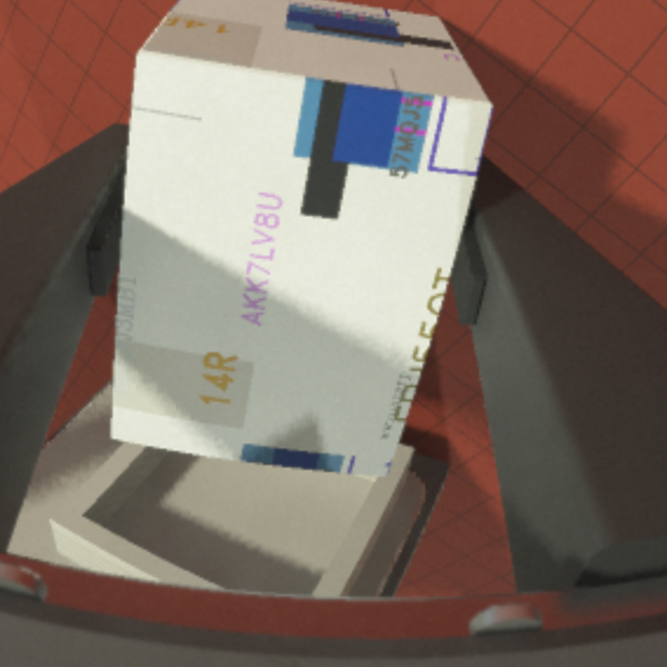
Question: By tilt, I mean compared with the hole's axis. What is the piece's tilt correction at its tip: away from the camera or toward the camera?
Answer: The tip needs 4° away from the camera.
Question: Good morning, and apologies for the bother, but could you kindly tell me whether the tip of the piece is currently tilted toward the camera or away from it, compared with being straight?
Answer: Toward
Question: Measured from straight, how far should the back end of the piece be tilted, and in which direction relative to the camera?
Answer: 4°, toward the camera
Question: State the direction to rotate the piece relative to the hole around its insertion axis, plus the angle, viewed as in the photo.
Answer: clockwise, 23°
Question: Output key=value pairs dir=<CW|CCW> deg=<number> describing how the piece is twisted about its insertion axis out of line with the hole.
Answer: dir=CCW deg=23
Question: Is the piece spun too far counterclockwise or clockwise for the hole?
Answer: Counterclockwise
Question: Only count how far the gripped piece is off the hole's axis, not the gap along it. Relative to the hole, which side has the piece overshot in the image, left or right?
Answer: Right
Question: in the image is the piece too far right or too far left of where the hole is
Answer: too far right
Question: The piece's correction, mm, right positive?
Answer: -2 mm
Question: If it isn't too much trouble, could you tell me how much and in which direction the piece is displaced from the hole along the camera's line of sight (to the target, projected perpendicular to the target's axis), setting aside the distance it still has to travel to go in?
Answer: 2 mm away from the camera
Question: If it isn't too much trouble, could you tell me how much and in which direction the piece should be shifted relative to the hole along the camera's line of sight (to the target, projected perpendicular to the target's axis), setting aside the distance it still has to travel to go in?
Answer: 2 mm toward the camera
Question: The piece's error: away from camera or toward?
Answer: Away from the camera.
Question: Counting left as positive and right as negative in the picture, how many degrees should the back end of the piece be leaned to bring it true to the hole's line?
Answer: 5°
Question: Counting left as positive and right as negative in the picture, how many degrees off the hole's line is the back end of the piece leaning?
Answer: -5°
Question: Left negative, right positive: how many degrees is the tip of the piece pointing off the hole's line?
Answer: -5°
